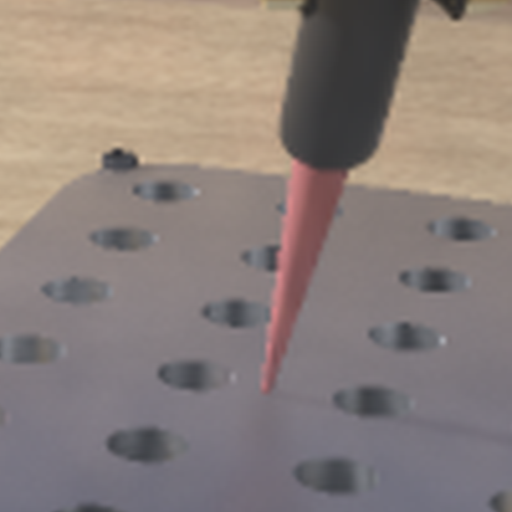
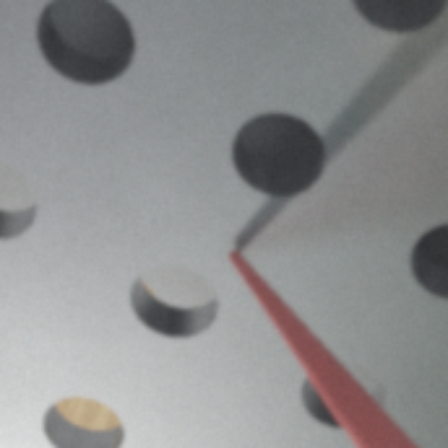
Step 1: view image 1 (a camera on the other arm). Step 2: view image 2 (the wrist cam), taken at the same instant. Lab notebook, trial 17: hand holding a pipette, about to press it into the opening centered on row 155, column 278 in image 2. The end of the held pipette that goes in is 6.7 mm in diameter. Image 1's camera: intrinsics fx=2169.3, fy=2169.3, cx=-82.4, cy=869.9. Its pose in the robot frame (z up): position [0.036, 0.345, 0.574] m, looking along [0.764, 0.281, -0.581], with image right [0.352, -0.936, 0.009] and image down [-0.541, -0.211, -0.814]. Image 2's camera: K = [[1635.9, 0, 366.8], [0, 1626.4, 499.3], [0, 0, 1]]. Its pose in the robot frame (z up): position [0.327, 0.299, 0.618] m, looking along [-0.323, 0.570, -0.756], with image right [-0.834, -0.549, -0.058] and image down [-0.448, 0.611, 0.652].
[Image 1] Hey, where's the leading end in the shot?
x=266, y=389

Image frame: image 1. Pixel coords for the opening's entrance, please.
x=373, y=401

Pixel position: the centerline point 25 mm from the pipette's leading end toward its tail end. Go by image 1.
x=295, y=271

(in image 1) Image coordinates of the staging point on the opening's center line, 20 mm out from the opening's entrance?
x=395, y=245

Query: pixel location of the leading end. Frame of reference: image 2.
x=233, y=254

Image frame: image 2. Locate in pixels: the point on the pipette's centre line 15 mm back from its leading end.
x=299, y=338

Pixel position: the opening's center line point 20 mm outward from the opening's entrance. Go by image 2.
x=258, y=256

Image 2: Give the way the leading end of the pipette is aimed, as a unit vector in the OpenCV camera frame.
[-0.51, -0.67, 0.54]

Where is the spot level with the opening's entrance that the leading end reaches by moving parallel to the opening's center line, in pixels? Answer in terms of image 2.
x=234, y=252

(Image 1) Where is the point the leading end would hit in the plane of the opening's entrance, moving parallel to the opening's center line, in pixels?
x=266, y=392

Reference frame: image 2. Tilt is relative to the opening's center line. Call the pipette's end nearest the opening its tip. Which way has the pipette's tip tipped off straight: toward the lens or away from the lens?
Toward the lens, by 2°.

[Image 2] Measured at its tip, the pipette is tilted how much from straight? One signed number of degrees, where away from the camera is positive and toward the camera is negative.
-2°

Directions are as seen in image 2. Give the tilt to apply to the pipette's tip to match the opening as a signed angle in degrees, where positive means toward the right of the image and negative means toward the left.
+35°

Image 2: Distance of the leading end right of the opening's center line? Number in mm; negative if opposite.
-2

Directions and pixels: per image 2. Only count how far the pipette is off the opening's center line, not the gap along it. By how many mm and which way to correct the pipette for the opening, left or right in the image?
2 mm right

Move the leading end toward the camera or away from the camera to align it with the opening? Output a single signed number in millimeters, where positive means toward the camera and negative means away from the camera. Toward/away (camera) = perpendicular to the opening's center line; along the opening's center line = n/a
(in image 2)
13

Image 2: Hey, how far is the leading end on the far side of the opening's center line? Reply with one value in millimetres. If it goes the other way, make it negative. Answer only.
13

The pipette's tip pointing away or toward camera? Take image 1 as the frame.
away

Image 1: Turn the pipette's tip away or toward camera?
toward

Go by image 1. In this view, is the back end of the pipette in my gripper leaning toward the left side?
No

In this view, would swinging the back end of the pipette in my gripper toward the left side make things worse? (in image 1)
No
